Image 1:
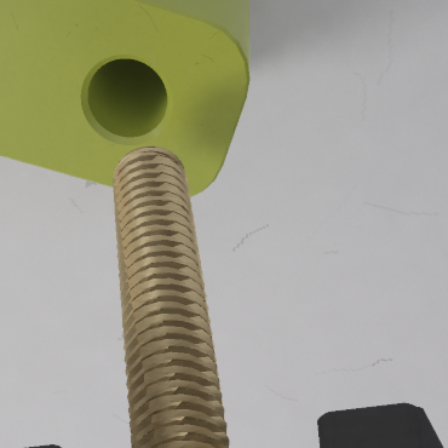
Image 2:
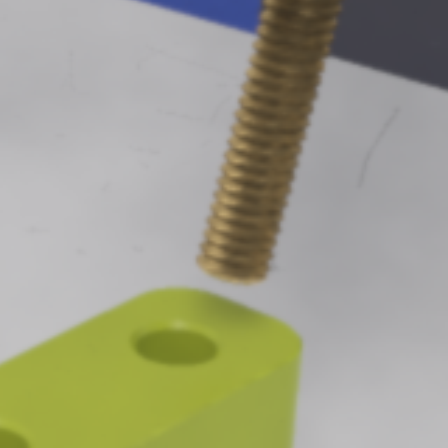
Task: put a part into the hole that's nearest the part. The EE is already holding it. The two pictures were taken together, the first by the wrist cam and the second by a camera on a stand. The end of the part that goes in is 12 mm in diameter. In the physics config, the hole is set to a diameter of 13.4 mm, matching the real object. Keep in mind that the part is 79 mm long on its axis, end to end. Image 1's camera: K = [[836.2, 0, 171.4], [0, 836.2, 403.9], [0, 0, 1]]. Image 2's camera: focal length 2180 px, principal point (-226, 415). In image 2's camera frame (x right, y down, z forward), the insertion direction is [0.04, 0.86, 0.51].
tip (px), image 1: (149, 176)
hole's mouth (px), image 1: (126, 101)
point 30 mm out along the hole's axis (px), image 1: (104, 190)
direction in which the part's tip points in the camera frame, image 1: [-0.09, -0.76, 0.64]
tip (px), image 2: (231, 270)
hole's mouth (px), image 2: (176, 342)
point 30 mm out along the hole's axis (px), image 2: (187, 176)
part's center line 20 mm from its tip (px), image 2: (262, 155)
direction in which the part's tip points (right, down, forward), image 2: [-0.15, 0.88, 0.45]
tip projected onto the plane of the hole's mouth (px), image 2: (225, 340)
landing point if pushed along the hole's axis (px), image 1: (155, 140)
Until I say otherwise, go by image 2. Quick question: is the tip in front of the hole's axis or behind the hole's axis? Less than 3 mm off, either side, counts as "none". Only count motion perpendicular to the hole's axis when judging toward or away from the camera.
none
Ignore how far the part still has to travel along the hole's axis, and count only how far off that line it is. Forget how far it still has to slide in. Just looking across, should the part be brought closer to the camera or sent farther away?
closer
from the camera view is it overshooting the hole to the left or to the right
to the right
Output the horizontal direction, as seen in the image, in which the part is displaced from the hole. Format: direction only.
right
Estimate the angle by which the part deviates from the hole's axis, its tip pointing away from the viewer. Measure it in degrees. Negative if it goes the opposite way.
-5
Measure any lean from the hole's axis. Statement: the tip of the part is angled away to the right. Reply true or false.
false
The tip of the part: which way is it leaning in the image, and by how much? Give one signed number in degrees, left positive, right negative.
10°
